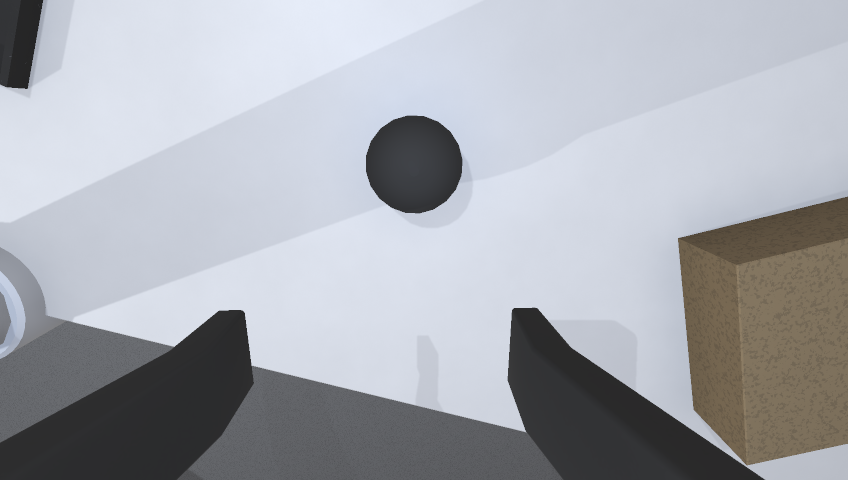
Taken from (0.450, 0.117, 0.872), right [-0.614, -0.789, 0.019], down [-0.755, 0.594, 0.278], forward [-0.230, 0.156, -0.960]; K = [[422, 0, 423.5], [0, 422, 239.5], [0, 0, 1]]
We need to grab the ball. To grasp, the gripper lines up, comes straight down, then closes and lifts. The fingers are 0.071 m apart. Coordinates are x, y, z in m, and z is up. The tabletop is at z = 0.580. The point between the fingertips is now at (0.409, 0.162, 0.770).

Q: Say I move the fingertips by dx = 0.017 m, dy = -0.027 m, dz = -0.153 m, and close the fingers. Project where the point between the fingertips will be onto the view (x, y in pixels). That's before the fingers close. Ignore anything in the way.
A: (417, 169)

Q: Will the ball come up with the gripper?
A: Yes.

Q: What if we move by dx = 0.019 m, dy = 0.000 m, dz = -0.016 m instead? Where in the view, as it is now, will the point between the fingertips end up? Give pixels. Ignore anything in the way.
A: (343, 275)

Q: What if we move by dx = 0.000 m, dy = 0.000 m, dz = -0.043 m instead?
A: (389, 287)

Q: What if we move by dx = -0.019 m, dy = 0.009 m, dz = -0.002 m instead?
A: (396, 406)

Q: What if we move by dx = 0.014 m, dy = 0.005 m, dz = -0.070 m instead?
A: (363, 246)

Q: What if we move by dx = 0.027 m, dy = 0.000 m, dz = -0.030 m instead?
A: (334, 242)

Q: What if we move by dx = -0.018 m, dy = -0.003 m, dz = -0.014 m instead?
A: (428, 360)

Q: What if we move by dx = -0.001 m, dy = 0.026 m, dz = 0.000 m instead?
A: (313, 400)
